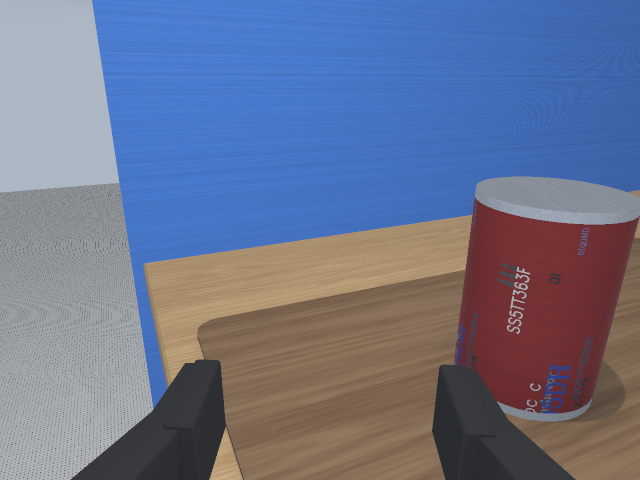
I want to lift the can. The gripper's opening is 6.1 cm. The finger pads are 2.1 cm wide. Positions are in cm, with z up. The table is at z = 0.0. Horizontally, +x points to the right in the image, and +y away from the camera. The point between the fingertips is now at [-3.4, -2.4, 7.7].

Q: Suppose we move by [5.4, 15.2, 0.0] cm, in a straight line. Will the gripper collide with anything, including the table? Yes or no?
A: Yes
